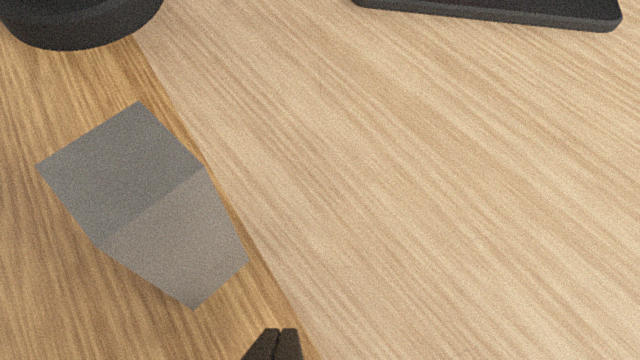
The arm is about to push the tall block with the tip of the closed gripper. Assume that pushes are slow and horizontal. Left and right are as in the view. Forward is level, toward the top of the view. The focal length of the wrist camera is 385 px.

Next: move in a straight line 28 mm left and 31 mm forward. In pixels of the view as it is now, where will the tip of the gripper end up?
[207, 250]

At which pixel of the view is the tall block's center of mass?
[171, 226]

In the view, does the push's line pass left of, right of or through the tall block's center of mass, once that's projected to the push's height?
Right of it

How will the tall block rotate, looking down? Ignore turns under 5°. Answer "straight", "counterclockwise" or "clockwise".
counterclockwise

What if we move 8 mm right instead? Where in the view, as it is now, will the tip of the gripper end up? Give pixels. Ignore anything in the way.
[306, 344]

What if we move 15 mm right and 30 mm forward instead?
[327, 255]

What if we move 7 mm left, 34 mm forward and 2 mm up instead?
[265, 242]

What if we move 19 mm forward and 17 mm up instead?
[280, 272]
